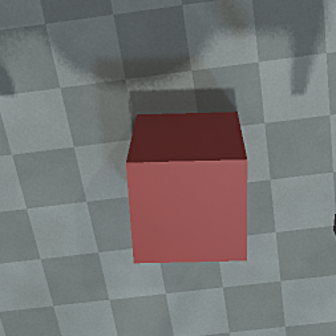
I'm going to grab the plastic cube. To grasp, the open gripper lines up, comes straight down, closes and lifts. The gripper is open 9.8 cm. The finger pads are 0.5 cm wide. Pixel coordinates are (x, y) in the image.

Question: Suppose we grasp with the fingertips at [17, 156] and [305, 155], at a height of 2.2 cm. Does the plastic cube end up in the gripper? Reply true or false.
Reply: true
